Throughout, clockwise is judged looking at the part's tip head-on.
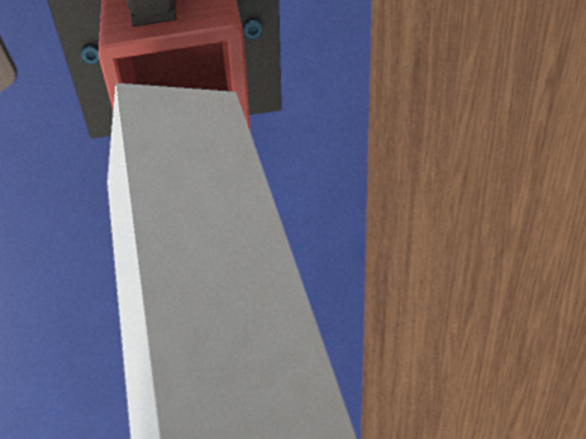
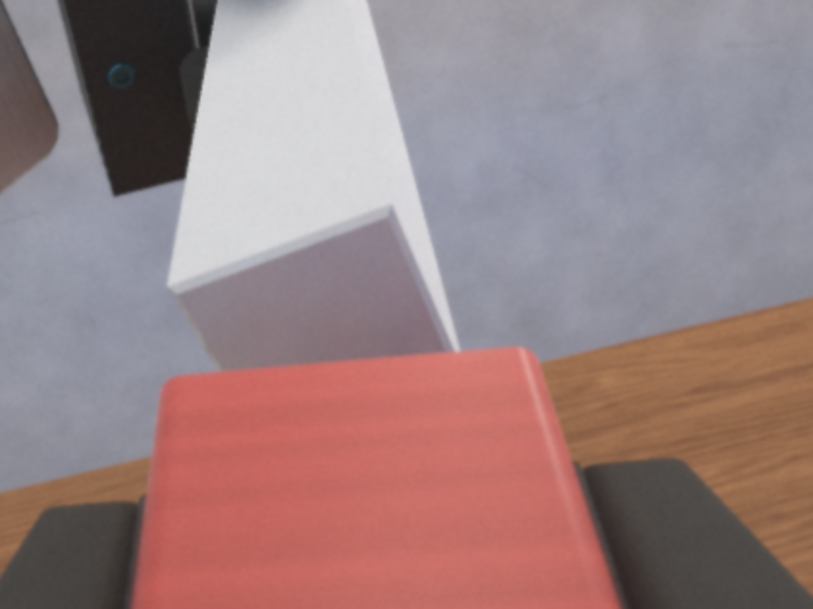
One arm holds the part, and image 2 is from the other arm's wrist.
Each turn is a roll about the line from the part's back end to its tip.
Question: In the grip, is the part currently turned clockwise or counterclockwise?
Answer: counterclockwise
